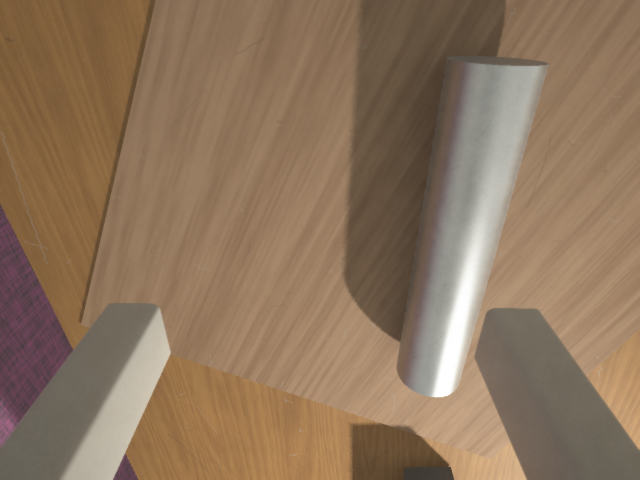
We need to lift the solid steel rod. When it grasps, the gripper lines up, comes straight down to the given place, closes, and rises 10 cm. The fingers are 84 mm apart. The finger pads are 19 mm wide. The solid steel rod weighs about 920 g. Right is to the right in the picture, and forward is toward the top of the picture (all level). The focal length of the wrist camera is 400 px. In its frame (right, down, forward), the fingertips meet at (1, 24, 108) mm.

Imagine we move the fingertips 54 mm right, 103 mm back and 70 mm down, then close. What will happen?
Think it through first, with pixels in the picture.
Open fingertips: (344, 383) and (498, 385)
Their height above the table: 11 mm
Way in: clear.
Between the pads: nothing. They close 6 mm to the side of it.
Answer: The fingers miss it, and close on air.
